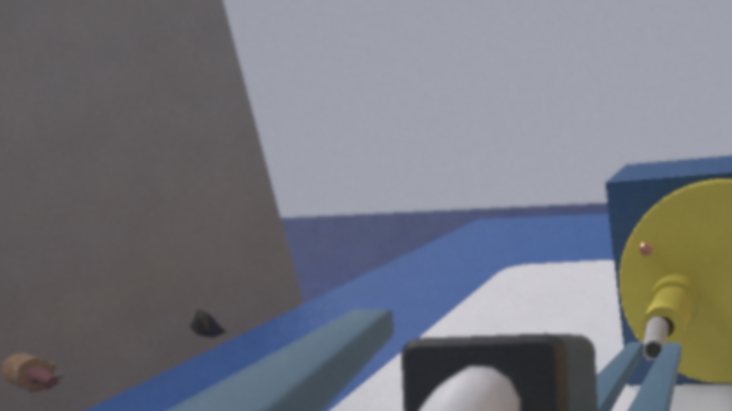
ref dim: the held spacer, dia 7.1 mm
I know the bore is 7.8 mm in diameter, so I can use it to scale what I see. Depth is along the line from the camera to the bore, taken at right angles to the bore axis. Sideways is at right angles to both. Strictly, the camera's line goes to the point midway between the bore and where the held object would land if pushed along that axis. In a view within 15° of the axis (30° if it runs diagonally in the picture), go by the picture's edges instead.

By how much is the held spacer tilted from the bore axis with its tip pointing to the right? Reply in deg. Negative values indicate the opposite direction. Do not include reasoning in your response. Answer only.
-5.2
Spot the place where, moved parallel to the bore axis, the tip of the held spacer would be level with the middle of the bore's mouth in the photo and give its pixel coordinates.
(659, 324)
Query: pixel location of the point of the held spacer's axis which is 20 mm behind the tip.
(654, 347)
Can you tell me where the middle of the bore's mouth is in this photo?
(663, 327)
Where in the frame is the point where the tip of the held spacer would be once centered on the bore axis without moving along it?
(662, 329)
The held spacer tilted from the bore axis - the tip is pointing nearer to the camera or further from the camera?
further
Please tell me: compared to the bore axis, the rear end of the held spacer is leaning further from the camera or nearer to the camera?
nearer
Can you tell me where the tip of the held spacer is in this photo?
(657, 326)
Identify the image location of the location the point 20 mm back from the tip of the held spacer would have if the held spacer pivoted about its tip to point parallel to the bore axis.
(647, 347)
